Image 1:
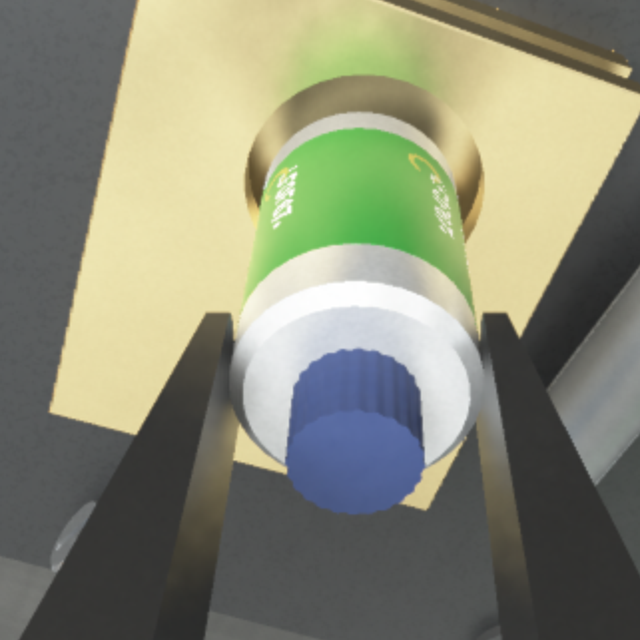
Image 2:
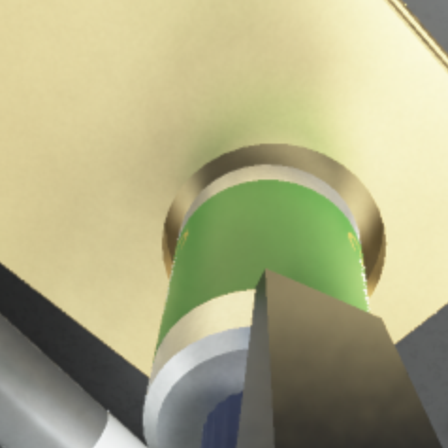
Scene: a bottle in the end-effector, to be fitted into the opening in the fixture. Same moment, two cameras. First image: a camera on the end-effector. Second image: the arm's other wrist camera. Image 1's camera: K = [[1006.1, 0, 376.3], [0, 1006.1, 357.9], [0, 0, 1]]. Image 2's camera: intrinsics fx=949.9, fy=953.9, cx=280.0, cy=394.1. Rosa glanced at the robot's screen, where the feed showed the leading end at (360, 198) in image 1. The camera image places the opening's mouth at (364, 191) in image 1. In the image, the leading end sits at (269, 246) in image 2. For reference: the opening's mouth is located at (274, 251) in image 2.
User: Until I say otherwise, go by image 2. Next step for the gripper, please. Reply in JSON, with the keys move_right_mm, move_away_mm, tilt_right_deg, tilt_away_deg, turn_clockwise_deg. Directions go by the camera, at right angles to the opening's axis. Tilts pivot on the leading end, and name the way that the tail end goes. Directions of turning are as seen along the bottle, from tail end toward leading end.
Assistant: {"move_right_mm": 0.8, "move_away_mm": 1.2, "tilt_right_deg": 0, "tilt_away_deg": 0, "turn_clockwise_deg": 0}
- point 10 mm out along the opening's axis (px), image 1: (364, 219)
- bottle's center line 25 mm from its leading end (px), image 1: (358, 274)
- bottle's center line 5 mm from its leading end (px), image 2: (269, 259)
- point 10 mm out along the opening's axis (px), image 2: (273, 278)
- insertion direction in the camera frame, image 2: [0.00, -0.59, 0.81]
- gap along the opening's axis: 0.2 mm
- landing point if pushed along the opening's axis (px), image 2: (269, 245)
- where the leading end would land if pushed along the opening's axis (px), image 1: (360, 198)
